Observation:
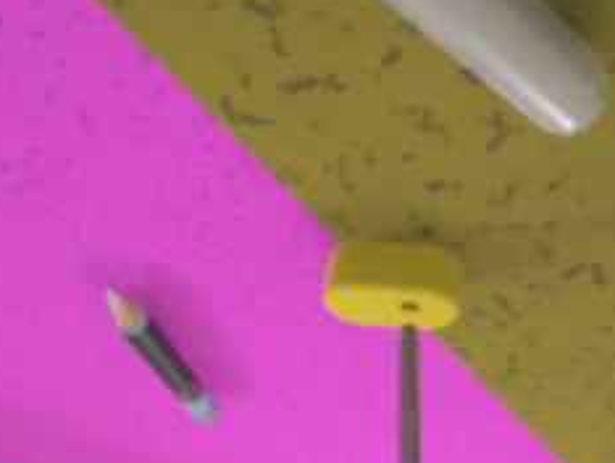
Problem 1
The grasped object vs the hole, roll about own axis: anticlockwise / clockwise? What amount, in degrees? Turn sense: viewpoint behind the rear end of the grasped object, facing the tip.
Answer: Unclear from this view: somewhere between 26° clockwise and 31° anticlockwise. I'd look again from closer, or from another side.

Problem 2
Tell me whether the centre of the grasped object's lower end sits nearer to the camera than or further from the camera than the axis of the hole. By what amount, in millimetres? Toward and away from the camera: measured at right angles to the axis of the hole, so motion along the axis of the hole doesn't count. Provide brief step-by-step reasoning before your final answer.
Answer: Tip at (408, 328), hole at (410, 307)
Gap along the axis ≈ 5.1 mm
Pushed straight in, it lands at (411, 307)
Its miss has a component of 0.4 px further from the camera
Scale that way ≈ 2.15 px/mm
Offset = 0.4 / 2.15 = 0.2 mm
So: further, 0.2 mm

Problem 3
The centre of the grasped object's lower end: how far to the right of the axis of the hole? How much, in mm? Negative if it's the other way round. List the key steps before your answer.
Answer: Tip at (408, 328), hole at (410, 307)
Gap along the axis ≈ 5.1 mm
Pushed straight in, it lands at (411, 307)
Its miss has a component of 1.1 px to the right
Scale that way ≈ 4.45 px/mm
Offset = 1.1 / 4.45 = 0.2 mm
So: 0.2

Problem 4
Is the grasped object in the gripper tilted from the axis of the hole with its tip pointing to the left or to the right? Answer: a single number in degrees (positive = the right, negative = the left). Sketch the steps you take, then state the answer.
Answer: Tip at (408, 328)
30 mm back along its center line: (408, 451)
If it were straight, that would be at (391, 456)
The difference has a component of 16.2 px to the right
At about 4.73 px/mm, that's 16.2 / 4.73 = 3.4 mm
Its rear end leans asin(3.4 / 30) = 7° that way, so its tip points to the left
So: -7

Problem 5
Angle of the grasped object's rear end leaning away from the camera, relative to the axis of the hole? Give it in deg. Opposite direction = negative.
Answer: -7

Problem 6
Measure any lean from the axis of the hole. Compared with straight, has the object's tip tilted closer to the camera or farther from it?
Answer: Farther from the camera.

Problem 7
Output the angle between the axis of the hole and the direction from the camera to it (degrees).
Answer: 62°

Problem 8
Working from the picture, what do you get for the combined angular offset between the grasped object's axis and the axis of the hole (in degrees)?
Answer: 10°
